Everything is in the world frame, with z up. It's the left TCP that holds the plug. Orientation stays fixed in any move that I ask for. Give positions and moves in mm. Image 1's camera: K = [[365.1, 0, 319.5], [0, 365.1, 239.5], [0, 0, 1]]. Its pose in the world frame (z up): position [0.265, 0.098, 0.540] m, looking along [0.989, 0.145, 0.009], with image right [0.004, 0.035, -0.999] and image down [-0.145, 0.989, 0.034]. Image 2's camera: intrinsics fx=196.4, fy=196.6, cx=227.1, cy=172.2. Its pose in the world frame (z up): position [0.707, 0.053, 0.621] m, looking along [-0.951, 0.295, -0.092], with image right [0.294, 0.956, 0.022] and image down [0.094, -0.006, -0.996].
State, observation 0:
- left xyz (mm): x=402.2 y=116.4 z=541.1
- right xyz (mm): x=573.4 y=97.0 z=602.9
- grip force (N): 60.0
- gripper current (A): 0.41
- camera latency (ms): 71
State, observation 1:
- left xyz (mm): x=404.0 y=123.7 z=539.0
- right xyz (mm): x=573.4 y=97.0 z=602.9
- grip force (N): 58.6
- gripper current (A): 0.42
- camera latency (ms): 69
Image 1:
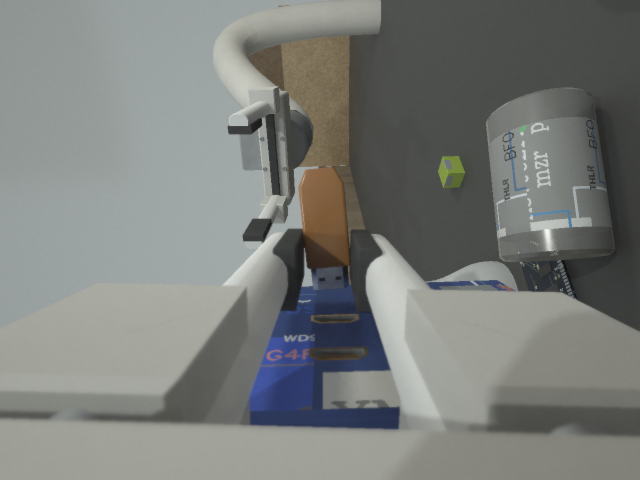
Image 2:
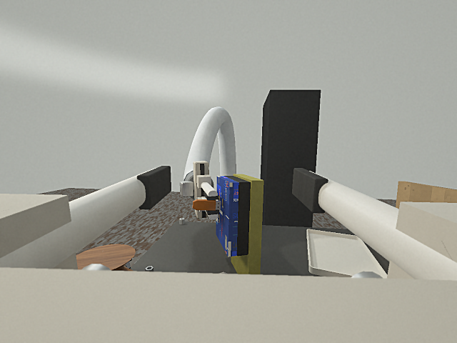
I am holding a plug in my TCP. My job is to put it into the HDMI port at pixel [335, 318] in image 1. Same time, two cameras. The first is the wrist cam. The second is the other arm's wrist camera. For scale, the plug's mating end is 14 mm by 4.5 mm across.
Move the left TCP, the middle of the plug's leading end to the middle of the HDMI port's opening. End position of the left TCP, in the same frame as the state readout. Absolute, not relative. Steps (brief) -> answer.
Now at x=404.0 y=123.7 z=539.0
Move by x=-13.3 y=7.4 z=-0.7
x: 404.0 - 13.3 = 390.7
y: 123.7 + 7.4 = 131.1
z: 539.0 - 0.7 = 538.3
Answer: x=390.7 y=131.1 z=538.3
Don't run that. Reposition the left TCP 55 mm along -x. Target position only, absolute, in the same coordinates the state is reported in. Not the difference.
x=349.0 y=123.7 z=539.0
